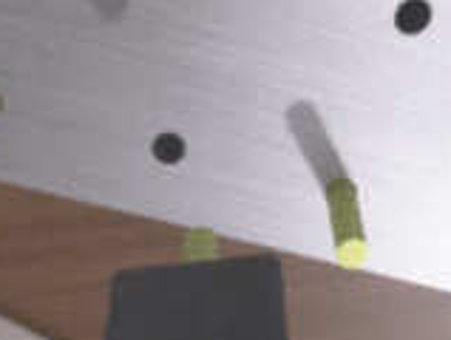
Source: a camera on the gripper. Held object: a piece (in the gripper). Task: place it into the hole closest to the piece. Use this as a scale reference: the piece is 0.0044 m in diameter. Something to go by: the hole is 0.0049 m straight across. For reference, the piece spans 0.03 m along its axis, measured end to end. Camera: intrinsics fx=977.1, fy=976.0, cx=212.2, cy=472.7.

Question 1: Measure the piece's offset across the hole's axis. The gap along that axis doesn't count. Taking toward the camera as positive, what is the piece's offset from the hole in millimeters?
0.9 mm
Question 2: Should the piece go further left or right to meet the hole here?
left
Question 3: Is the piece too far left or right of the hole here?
right
